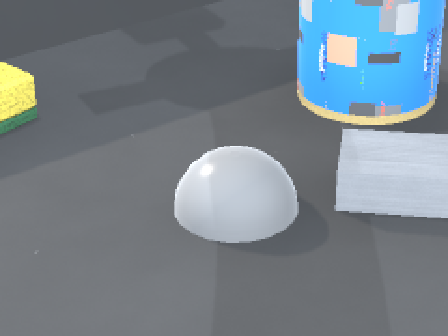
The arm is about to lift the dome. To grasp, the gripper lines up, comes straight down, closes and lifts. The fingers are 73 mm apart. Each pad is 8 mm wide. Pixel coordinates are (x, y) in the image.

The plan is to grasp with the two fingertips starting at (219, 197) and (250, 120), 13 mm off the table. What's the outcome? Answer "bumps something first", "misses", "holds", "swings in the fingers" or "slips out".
bumps something first
